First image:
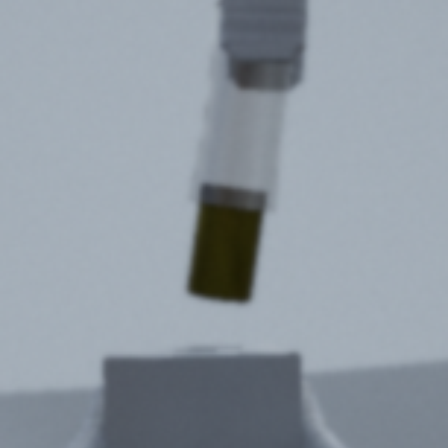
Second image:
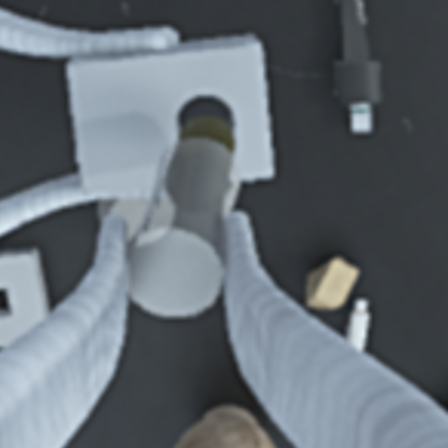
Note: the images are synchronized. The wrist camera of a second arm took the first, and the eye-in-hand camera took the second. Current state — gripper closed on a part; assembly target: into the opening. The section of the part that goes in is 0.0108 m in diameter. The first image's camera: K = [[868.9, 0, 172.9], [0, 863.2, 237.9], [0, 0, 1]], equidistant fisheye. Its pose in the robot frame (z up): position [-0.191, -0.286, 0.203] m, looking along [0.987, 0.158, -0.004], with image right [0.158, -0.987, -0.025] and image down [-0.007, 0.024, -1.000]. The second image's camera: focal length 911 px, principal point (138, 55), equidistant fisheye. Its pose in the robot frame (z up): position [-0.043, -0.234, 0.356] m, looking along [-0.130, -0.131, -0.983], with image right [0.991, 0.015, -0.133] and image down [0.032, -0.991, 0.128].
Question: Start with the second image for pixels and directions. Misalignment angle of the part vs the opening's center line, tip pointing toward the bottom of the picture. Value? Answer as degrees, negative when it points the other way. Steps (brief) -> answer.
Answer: Tip at (207, 142)
30 mm back along its center line: (187, 216)
If it were straight, that would be at (214, 184)
The difference has a component of 33.4 px toward the bottom of the picture
At about 6.28 px/mm, that's 33.4 / 6.28 = 5.3 mm
Its tail end leans asin(5.3 / 30) = 10° that way, so its tip points toward the top of the picture
=> -10

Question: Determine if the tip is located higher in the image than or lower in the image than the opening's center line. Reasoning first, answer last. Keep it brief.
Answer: Tip at (207, 142), opening at (205, 124)
Gap along the axis ≈ 8.3 mm
Pushed straight in, it lands at (205, 133)
Its miss has a component of 8.9 px toward the bottom of the picture
Scale that way ≈ 5.09 px/mm
Offset = 8.9 / 5.09 = 1.7 mm
=> Lower

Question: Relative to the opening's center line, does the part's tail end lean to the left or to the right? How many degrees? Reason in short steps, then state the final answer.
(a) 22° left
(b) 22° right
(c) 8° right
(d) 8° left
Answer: Tip at (207, 142)
30 mm back along its center line: (187, 216)
If it were straight, that would be at (214, 184)
The difference has a component of 27.2 px to the left
At about 6.55 px/mm, that's 27.2 / 6.55 = 4.2 mm
Its tail end leans asin(4.2 / 30) = 8° that way, so its tip points to the right
=> d
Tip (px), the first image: (218, 297)
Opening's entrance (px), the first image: (209, 348)
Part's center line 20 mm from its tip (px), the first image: (236, 174)
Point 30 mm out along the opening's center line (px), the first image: (204, 165)
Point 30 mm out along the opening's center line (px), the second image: (212, 160)
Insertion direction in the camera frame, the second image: [0.03, -0.12, 0.99]
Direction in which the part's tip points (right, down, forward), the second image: [0.17, -0.29, 0.94]
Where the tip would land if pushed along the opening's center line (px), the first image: (219, 348)

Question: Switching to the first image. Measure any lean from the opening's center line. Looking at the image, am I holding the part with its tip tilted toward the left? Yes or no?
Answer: Yes

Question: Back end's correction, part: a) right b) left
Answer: b

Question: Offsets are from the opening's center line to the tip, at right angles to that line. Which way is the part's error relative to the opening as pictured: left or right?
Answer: Right
